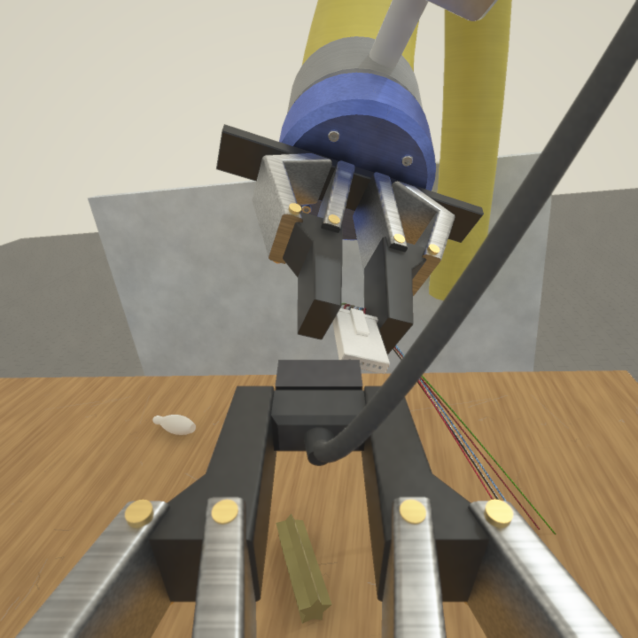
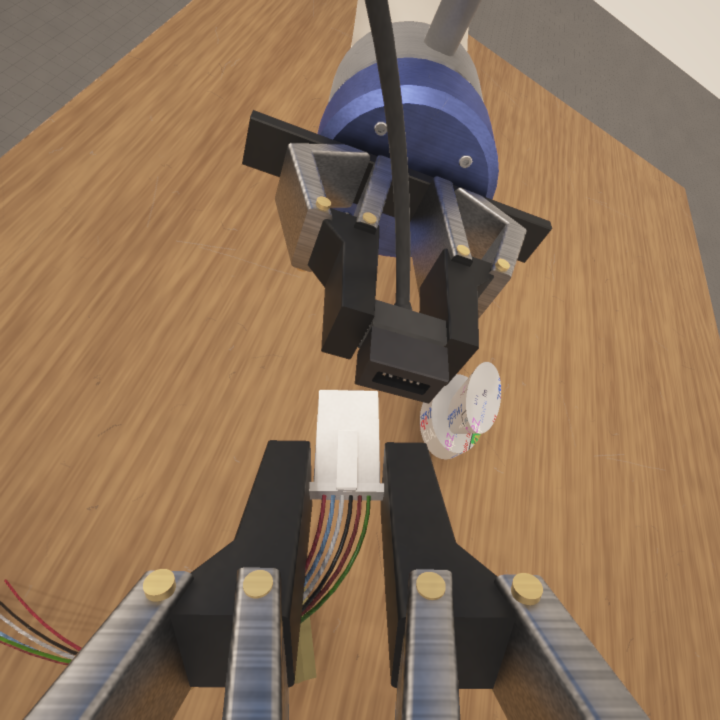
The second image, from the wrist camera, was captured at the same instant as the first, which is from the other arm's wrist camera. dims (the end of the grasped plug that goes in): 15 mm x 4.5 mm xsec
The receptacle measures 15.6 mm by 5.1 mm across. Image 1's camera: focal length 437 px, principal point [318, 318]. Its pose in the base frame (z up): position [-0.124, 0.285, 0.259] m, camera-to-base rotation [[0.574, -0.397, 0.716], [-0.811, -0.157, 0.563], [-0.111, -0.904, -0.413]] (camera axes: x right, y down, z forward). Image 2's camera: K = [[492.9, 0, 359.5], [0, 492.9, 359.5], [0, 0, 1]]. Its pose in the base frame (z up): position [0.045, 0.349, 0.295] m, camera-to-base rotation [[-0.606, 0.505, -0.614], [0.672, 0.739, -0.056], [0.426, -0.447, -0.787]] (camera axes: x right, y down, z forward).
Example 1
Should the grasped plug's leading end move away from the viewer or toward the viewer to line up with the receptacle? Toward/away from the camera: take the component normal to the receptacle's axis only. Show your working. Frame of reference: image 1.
Image 1: tip at [365, 364], receptacle at [319, 375]
Image 2: tip at [348, 394], receptacle at [401, 383]
Let g be the gap along the axis, d the offset away from image 1's camera, and s the offset to the right in image 1
s ≈ 13.9 mm
In image 1 it looks 3.5 mm out along the axis: 0.63 g - 0.78 d + 0.07 s = 3.5
In image 2 it looks 3.2 mm out along the axis: 0.81 g + 0.53 d - 0.27 s = 3.2
Solving: g = 7.0 mm, d = 2.4 mm
Final answer: toward
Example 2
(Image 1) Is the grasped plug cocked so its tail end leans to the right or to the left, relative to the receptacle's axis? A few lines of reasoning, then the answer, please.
Tip at [365, 364]
20 mm back along its center line: [356, 328]
If it were straight, that would be at [359, 328]
The difference has a component of 3.9 px to the left
At about 2.93 px/mm, that's 3.9 / 2.93 = 1.3 mm
Its tail end leans asin(1.3 / 20) = 4° that way, so its tip points to the right
Final answer: left
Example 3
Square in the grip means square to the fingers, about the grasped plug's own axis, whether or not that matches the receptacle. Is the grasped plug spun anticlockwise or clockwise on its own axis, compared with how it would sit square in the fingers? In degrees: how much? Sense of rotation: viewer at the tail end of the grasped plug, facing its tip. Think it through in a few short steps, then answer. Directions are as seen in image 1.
Across its tip, its midline runs from [341, 359] to [387, 369]
Square in the fingers, that would run from [341, 359] to [387, 369]
So it's rolled about 0°
Final answer: 0°
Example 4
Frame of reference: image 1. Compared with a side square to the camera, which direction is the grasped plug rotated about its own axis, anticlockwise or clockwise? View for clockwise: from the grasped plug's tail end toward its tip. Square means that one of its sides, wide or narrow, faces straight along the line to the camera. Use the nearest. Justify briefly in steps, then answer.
Across its tip, its midline runs from [341, 359] to [387, 369]
Square to the camera, that would run from [341, 370] to [389, 358]
So it's rolled about 32° anticlockwise
Final answer: anticlockwise
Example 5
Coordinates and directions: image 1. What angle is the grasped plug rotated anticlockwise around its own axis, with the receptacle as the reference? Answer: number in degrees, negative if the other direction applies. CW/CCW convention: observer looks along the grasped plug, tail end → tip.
18
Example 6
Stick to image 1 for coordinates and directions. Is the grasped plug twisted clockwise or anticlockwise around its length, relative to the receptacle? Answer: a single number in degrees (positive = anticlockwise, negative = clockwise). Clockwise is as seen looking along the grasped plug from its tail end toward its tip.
18
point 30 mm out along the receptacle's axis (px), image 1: [319, 321]
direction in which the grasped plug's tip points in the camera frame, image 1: [0.07, 0.52, -0.85]
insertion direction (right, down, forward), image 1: [0.00, 0.52, -0.85]
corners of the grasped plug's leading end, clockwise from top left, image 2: [319, 389], [378, 390], [377, 400], [319, 398]
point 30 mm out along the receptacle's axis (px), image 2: [399, 487]
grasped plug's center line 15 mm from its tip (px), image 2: [347, 446]
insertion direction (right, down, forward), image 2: [0.07, -0.78, 0.63]
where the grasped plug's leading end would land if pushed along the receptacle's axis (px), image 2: [350, 372]
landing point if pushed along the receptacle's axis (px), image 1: [367, 379]
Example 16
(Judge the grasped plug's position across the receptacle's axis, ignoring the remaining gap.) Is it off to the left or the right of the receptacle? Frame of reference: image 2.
left
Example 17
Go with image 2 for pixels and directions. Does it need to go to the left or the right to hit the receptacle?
right
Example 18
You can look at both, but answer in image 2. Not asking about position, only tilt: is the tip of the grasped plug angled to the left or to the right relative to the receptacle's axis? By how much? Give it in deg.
left, 4°
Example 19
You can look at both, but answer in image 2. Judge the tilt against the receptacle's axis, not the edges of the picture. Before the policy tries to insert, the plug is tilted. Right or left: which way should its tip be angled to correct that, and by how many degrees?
Right, 4 degrees
